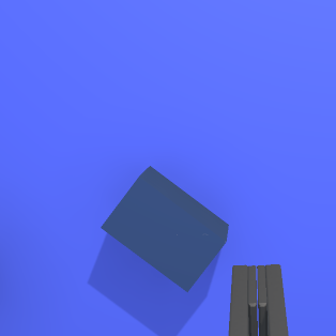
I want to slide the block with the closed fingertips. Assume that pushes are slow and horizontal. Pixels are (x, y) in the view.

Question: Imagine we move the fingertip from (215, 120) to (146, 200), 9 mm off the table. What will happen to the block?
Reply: It slides, and turns counterclockwise by about 35° (seen from above).
